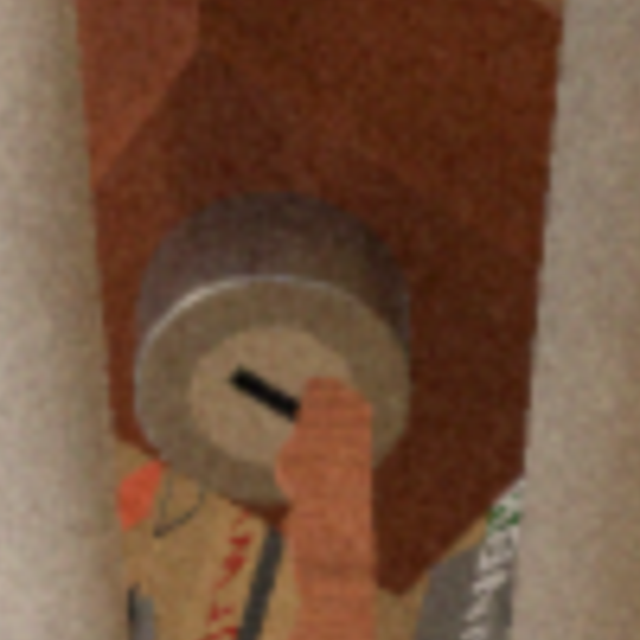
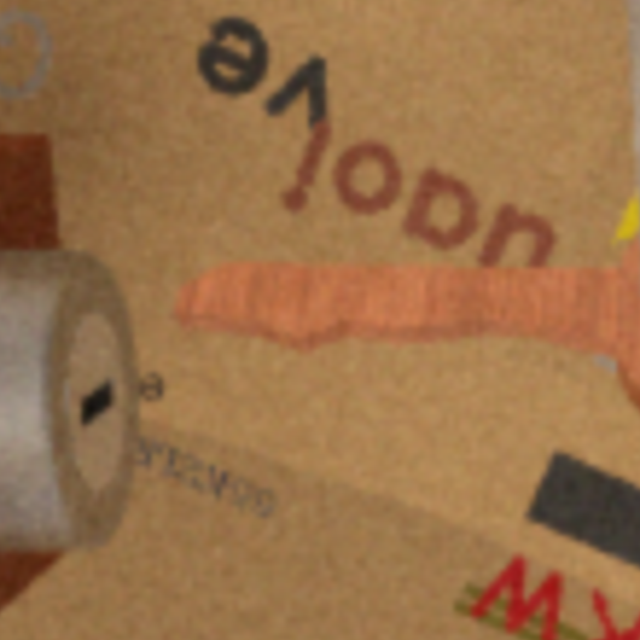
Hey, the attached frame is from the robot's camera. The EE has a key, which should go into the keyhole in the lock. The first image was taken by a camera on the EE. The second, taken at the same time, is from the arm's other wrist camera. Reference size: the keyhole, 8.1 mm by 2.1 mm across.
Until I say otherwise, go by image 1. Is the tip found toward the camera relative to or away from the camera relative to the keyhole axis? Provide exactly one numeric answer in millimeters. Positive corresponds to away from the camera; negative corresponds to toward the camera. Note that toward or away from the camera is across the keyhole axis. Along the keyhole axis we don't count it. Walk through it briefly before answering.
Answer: Image 1: tip at (320, 388), keyhole at (272, 397)
Image 2: tip at (180, 307), keyhole at (97, 402)
Let g be the gap along the axis, d the offset away from image 1's camera, and s the offset to the right in image 1
s ≈ 3.9 mm
In image 1 it looks -0.8 mm out along the axis: 0.62 g + 0.79 d - 0.01 s = -0.8
In image 2 it looks 6.2 mm out along the axis: 0.95 g + 0.23 d + 0.2 s = 6.2
Solving: g = 7.3 mm, d = -6.7 mm
So: -6.7
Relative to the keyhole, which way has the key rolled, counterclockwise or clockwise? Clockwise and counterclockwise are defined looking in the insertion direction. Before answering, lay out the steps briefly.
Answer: Across its tip, its midline runs from (305, 388) to (335, 388)
Matched to the keyhole, that would run from (308, 380) to (332, 395)
So it's rolled about 36° counterclockwise
So: counterclockwise
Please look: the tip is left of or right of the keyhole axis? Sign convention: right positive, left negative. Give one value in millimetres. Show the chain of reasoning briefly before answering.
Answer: Tip at (320, 388), keyhole at (272, 397)
Gap along the axis ≈ 7.3 mm
Pushed straight in, it lands at (320, 330)
Its miss has a component of 47.4 px right
Scale that way ≈ 12.08 px/mm
Offset = 47.4 / 12.08 = 3.9 mm
So: 3.9
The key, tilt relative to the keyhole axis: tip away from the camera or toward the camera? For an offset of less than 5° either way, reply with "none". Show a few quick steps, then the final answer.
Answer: Tip at (320, 388)
20 mm back along its center line: (320, 559)
If it were straight, that would be at (320, 559)
The difference has a component of 0.1 px toward the camera
At about 10.23 px/mm, that's 0.1 / 10.23 = 0.0 mm
Its back end leans asin(0.0 / 20) = 0° that way
So: none
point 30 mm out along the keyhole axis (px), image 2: (479, 409)
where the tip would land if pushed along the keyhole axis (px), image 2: (85, 305)
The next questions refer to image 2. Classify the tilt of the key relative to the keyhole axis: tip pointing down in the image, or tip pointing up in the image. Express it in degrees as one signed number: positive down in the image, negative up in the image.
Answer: 0
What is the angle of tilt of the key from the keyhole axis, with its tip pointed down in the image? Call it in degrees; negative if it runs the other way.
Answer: 0
